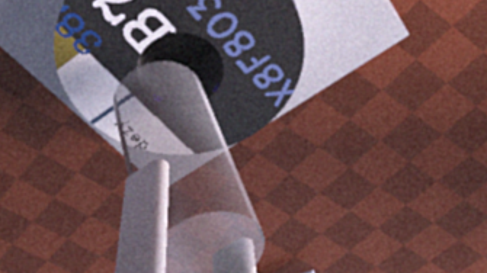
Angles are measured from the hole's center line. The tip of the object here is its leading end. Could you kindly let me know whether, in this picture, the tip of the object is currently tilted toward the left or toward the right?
The tip is tilted toward the left.

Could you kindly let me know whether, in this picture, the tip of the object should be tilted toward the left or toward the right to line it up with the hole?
The tip should be tilted toward the right.

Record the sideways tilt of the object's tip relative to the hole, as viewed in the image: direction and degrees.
Left, 13°

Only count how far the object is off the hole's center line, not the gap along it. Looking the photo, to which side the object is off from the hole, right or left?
Left

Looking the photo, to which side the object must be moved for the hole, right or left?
Right

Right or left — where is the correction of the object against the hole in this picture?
Right
